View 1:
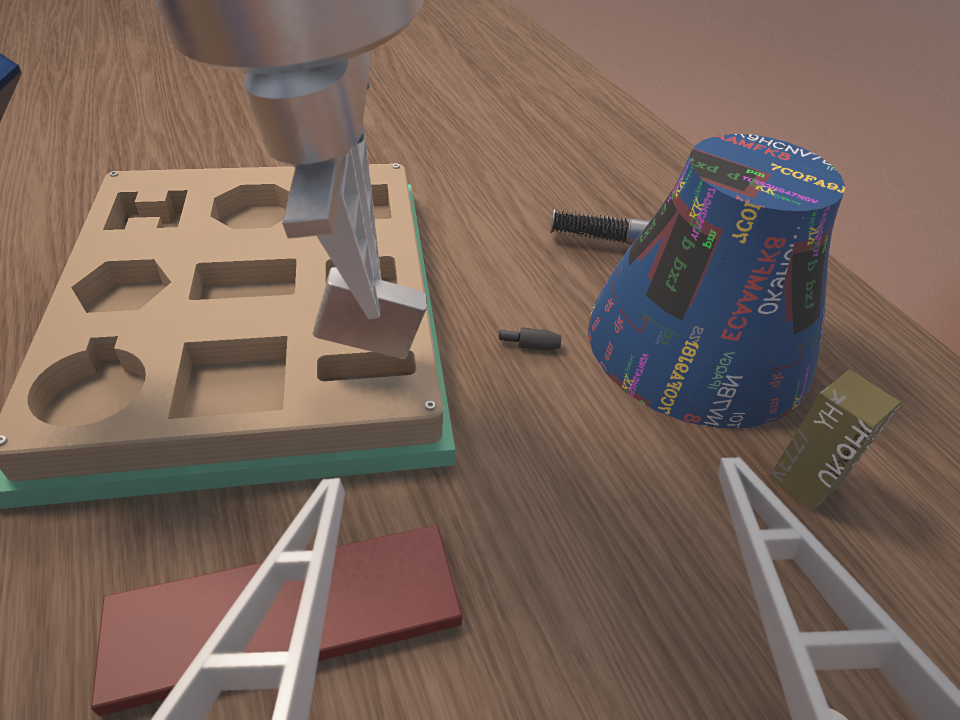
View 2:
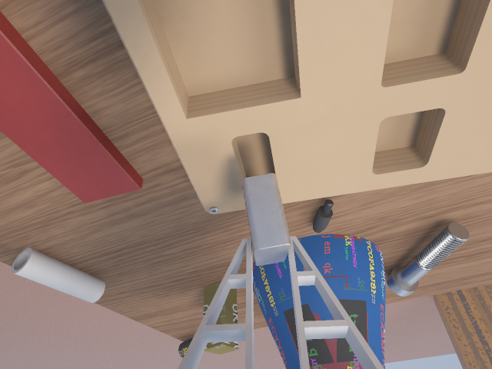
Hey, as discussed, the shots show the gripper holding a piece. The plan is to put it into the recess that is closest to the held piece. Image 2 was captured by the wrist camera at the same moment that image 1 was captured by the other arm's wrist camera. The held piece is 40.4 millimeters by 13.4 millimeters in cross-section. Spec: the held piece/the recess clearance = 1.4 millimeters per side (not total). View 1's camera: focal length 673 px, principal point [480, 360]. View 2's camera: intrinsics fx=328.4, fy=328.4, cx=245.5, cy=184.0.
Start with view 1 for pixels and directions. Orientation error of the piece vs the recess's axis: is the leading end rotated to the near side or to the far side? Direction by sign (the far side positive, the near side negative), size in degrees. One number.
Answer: -3

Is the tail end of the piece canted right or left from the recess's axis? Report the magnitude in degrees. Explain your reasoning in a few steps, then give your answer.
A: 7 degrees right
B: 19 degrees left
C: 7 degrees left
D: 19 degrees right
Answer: Leading end at [361, 339]
20 mm back along its center line: [374, 302]
If it were straight, that would be at [357, 303]
The difference has a component of 16.4 px right
At about 2.5 px/mm, that's 16.4 / 2.5 = 6.6 mm
Its tail end leans asin(6.6 / 20) = 19° that way, so its leading end points left
Answer: D

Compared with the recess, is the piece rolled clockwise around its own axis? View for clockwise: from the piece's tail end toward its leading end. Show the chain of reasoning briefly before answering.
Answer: Across its leading end, its midline runs from [313, 327] to [406, 350]
Matched to the recess, that would run from [313, 330] to [406, 347]
So it's rolled about 6° clockwise
Answer: yes

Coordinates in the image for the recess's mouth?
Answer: [366, 365]

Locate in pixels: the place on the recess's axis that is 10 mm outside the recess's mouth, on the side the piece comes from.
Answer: [365, 348]

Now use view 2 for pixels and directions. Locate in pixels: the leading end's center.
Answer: [259, 193]

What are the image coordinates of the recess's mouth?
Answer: [256, 169]

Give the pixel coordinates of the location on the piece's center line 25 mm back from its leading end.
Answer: [270, 251]

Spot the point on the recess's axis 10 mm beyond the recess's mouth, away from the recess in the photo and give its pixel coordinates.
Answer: [258, 185]

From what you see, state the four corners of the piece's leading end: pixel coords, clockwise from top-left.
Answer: [240, 178], [276, 171], [273, 205], [245, 210]

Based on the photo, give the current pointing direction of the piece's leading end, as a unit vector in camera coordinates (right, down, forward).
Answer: [-0.17, -0.91, 0.37]

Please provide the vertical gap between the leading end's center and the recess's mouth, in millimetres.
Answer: 15.7 mm

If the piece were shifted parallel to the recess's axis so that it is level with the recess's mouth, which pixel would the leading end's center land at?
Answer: [256, 166]

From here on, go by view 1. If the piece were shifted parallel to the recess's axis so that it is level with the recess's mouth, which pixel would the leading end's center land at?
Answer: [363, 365]

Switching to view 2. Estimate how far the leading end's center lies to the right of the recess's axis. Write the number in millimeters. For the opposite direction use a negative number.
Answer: -0.1
